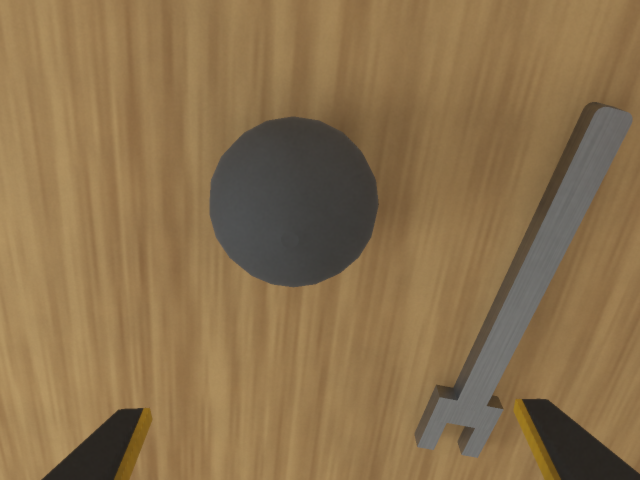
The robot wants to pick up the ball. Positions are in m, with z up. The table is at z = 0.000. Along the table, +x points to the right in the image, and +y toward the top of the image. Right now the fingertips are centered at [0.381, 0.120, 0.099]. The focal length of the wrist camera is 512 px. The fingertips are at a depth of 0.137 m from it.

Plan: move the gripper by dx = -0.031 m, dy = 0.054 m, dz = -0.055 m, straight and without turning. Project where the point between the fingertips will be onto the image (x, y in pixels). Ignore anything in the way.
[233, 153]

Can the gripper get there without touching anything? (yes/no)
yes
